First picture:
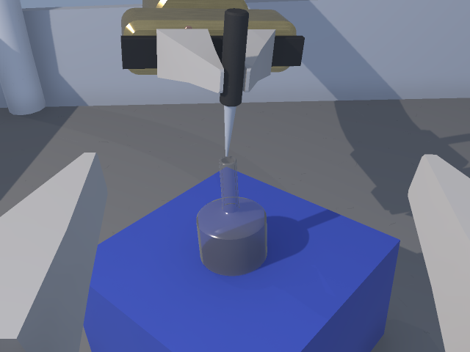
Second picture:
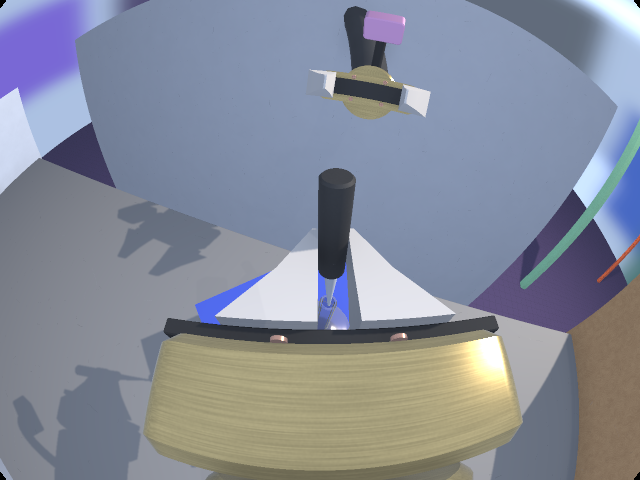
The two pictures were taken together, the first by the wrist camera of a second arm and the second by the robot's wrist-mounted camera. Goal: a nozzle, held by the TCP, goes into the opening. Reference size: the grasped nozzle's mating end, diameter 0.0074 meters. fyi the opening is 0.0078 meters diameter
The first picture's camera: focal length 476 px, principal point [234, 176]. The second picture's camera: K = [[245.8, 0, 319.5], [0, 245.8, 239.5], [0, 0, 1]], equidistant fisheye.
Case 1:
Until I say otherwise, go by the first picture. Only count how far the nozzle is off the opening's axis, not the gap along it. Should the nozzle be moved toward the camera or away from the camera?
toward the camera
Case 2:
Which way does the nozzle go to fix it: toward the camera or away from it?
Toward the camera, 2.6 mm.
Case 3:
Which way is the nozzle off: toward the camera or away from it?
Away from the camera, 2.6 mm.
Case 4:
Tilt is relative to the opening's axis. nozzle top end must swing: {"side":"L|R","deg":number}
{"side":"L","deg":7}
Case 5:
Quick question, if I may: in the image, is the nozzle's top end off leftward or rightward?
It is off 7° rightward.
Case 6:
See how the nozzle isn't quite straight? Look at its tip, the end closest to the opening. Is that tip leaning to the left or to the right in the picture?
Left
